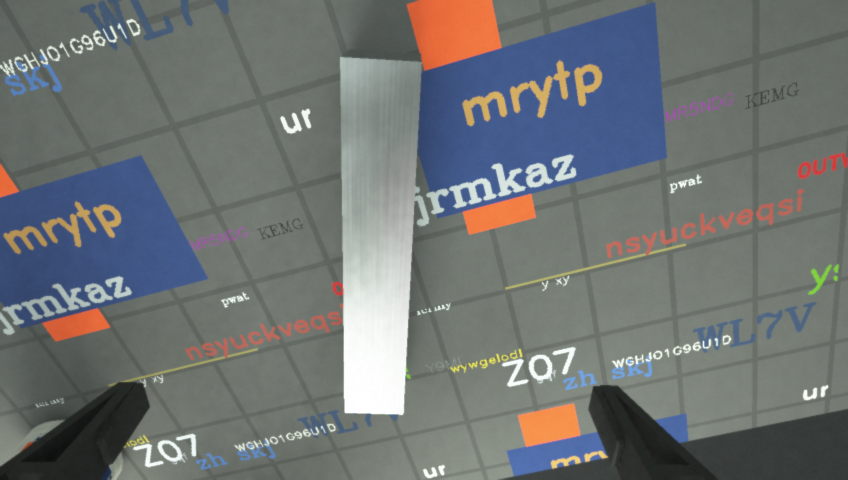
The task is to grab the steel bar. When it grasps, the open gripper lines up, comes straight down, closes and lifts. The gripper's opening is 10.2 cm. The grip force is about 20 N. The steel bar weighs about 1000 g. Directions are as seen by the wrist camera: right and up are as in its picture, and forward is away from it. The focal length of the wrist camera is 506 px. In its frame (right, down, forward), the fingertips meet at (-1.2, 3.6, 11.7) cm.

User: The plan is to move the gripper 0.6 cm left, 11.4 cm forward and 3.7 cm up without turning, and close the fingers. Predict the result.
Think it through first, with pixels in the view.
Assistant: Open fingertips: (271, 235) and (495, 238)
Their height above the table: 0.6 cm
Way in: clear.
The fingers overlap it by 2.1 cm from their tips.
Width at the pads: 2.8 cm
Once gripped, the pads press on it head-on.
Weight: about 1000 g
Center of mass: (379, 251), 0.3 cm horizontally from the middle of where it's gripped
The pads can hold that.
Answer: It's held firmly, and lifts cleanly.

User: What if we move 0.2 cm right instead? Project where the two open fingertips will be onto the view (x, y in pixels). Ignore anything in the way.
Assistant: (156, 394) and (598, 397)

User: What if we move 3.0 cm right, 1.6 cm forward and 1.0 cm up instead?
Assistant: (297, 336) and (683, 340)
